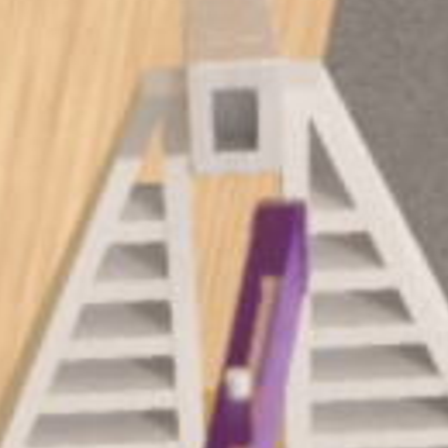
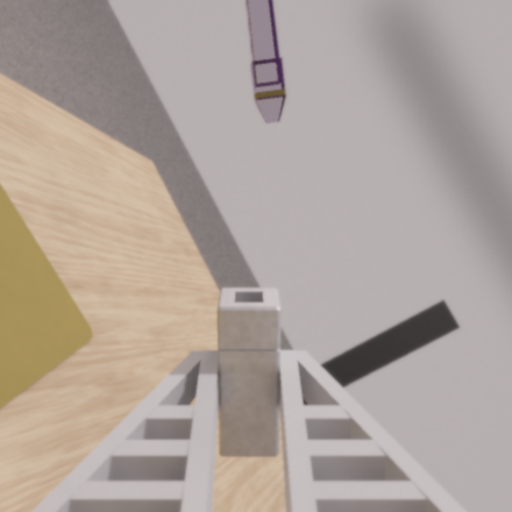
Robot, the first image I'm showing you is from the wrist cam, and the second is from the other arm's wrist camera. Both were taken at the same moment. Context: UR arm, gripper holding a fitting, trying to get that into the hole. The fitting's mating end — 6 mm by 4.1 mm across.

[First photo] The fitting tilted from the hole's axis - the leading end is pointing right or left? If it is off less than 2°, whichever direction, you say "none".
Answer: Right
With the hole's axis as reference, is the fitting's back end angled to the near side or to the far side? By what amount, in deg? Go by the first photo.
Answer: Near side, 2.0°
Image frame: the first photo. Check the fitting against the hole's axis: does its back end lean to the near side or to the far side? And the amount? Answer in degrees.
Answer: Near side, 2.0°
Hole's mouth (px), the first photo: (235, 120)
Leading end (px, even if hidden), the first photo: (286, 222)
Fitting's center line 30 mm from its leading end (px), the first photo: (253, 383)
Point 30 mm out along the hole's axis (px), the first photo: (247, 245)
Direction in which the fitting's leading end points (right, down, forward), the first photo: [0.14, -0.45, 0.88]
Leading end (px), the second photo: (272, 122)
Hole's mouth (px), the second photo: (249, 296)
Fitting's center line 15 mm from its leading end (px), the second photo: (259, 9)
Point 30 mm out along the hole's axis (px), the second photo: (249, 90)
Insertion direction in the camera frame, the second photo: [0.00, 0.97, 0.25]
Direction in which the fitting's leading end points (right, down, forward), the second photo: [0.13, 0.97, 0.23]
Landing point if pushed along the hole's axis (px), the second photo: (271, 296)
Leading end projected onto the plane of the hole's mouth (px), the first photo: (271, 118)
